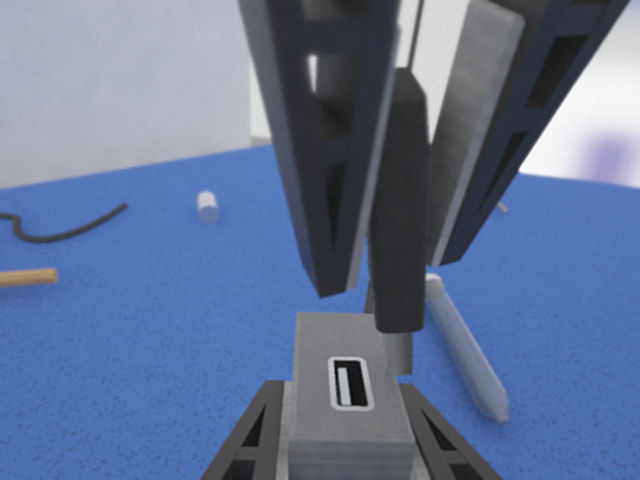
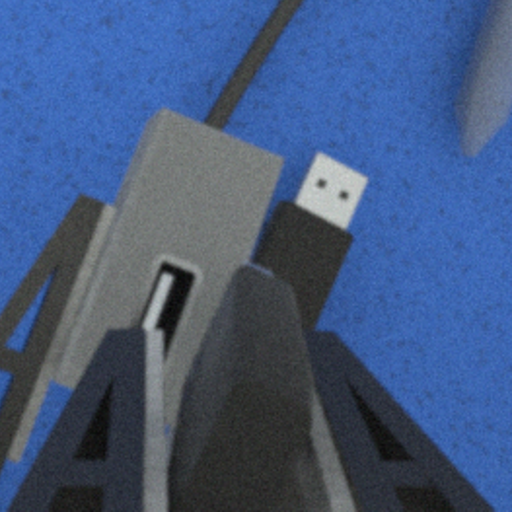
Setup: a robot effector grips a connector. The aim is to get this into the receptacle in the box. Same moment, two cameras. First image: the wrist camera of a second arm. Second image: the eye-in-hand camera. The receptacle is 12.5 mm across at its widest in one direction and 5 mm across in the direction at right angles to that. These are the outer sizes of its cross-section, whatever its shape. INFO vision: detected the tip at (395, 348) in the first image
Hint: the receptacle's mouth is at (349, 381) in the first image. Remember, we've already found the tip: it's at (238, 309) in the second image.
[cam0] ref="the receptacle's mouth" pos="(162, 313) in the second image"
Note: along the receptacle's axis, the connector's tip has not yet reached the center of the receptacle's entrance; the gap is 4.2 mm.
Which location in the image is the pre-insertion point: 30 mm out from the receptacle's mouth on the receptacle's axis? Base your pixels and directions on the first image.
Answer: (364, 211)
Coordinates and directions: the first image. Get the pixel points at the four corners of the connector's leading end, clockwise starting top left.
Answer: (379, 325), (403, 323), (413, 375), (386, 377)
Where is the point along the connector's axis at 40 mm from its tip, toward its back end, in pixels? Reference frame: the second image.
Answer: (236, 449)
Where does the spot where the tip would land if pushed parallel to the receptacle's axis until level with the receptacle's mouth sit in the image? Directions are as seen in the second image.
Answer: (230, 305)
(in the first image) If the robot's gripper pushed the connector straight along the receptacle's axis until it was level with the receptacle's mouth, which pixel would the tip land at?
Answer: (392, 368)
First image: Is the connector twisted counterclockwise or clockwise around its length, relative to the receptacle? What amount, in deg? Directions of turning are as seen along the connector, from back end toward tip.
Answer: clockwise, 3°
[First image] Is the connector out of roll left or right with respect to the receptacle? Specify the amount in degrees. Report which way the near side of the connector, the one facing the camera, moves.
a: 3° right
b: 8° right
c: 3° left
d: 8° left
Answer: c
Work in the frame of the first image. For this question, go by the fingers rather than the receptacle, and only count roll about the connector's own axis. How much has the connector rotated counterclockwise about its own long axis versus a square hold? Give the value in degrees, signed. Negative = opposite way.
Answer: -23
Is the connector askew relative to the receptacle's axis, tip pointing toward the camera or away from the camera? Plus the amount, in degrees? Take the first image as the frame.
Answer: away, 16°
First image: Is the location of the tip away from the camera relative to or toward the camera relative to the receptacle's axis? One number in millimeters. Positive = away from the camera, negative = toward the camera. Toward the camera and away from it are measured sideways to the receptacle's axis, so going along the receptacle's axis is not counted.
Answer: 5.6
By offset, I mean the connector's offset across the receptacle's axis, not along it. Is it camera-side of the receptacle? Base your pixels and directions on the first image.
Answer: No.
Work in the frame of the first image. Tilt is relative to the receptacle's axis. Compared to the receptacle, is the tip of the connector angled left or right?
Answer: Right.
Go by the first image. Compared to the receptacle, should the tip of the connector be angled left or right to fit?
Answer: Left.
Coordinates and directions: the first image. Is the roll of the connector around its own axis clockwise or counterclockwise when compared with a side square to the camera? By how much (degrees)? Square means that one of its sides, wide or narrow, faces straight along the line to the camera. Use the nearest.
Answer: counterclockwise, 6°
